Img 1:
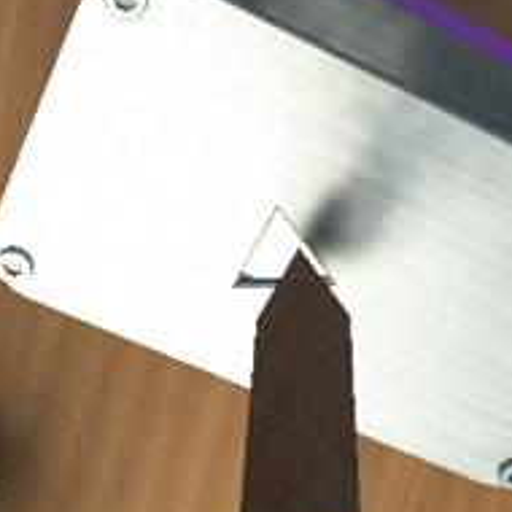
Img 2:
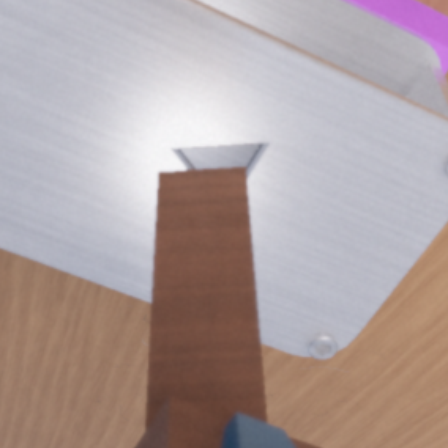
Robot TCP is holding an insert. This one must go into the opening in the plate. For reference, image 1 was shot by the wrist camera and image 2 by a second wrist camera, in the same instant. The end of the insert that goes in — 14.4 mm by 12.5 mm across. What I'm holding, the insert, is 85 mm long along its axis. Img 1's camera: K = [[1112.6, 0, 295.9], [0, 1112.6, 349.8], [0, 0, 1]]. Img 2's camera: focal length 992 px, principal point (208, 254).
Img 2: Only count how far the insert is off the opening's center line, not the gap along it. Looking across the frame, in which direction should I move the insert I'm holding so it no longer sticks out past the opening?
To the right.
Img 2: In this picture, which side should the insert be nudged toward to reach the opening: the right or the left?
It should be nudged toward the right.
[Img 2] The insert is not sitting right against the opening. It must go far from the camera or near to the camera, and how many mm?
Far from the camera, by 1 mm.
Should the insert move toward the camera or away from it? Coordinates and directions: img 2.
away
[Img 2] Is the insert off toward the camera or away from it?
toward
